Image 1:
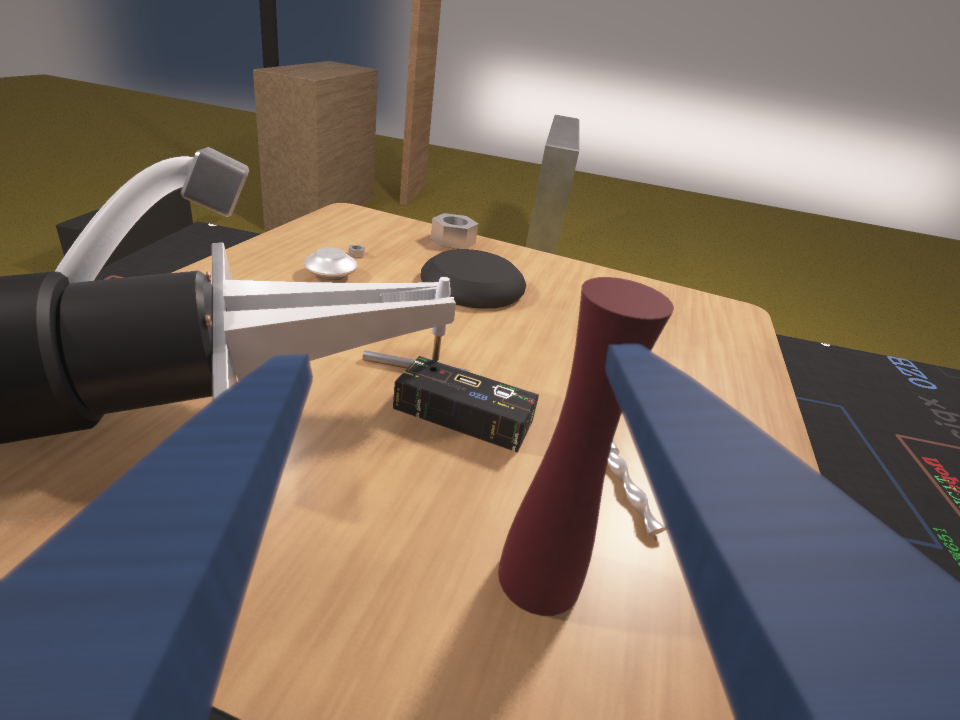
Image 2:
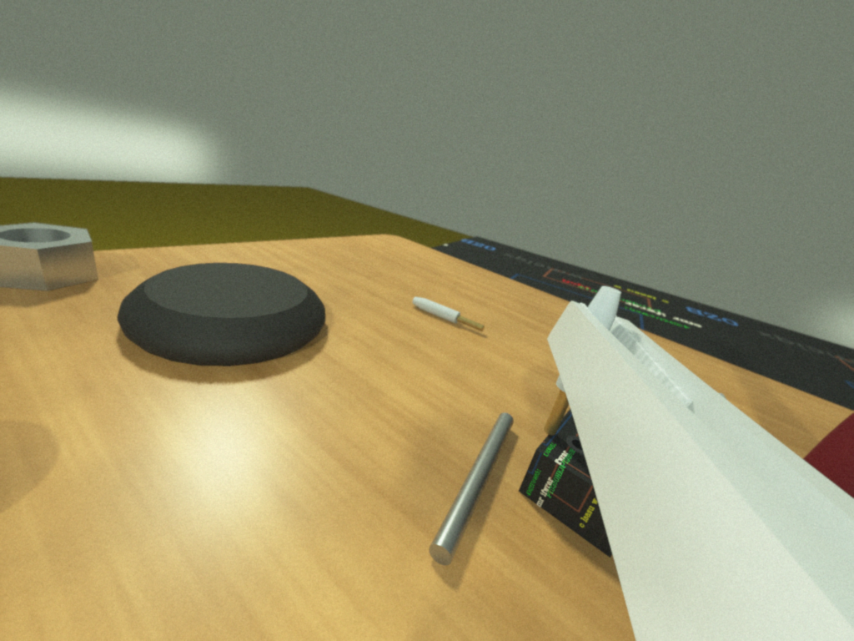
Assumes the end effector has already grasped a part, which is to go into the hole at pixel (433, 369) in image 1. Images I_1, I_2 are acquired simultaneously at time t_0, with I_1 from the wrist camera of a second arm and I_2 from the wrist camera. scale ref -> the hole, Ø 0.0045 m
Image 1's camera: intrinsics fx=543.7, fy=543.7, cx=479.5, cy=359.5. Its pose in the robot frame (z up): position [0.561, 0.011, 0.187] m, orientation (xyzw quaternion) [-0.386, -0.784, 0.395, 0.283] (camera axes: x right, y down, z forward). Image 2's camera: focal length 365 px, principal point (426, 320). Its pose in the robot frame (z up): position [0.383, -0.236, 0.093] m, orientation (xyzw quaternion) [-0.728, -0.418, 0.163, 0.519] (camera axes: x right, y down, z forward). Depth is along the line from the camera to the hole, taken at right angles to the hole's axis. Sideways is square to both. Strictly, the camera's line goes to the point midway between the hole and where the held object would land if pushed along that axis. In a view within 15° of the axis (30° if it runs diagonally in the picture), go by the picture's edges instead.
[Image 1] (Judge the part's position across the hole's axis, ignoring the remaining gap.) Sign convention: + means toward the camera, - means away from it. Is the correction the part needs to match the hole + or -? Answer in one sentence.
The correction is +.
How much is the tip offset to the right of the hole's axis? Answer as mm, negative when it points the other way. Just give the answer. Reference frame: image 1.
+0.5
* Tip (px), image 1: (435, 360)
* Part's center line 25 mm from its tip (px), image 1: (439, 321)
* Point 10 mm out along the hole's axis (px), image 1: (435, 354)
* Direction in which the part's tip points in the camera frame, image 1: [-0.14, 0.84, 0.53]
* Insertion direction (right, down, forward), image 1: [-0.14, 0.84, 0.53]
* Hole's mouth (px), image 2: (578, 444)
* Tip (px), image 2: (549, 432)
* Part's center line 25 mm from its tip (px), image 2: (576, 368)
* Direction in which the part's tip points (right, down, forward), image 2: [-0.20, 0.89, 0.41]
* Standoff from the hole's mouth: 0.2 mm
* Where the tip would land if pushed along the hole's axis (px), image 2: (549, 432)
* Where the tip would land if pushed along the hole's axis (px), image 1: (435, 360)
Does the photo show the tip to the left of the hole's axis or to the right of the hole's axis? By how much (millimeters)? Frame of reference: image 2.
Left, 9.5 mm
